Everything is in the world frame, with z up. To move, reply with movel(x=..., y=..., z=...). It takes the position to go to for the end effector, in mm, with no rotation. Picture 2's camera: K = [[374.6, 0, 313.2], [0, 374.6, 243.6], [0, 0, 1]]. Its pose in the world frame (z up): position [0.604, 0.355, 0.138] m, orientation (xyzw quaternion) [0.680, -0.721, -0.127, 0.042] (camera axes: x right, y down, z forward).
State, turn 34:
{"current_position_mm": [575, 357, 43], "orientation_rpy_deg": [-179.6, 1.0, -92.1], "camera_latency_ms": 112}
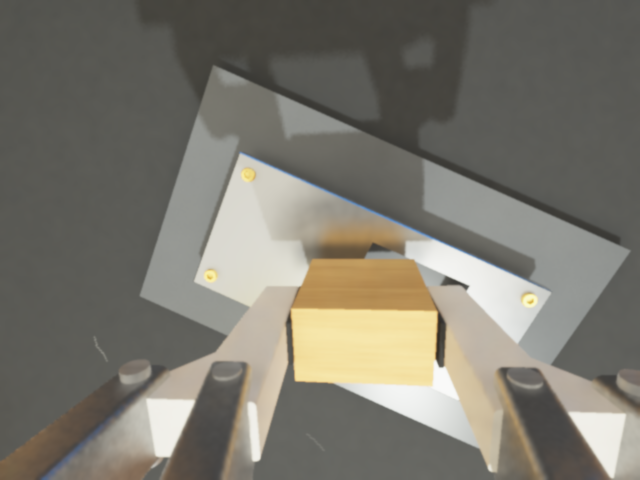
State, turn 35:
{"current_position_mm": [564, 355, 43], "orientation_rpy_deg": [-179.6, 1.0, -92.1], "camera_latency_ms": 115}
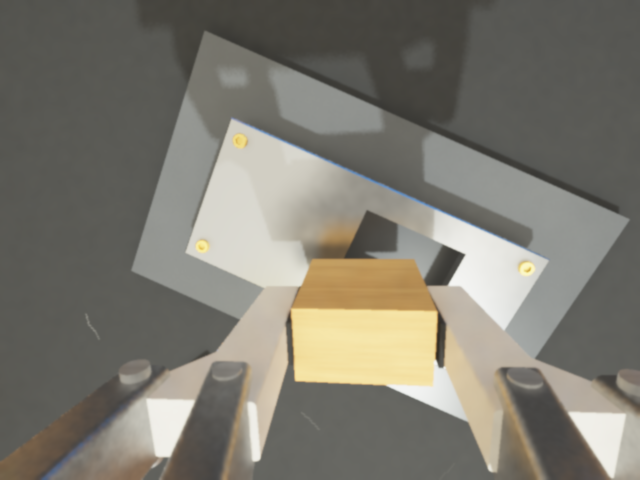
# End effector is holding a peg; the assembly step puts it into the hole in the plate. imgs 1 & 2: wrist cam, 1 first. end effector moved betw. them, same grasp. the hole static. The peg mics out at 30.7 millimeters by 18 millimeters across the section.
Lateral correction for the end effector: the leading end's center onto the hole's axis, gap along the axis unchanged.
movel(x=568, y=342, z=43)
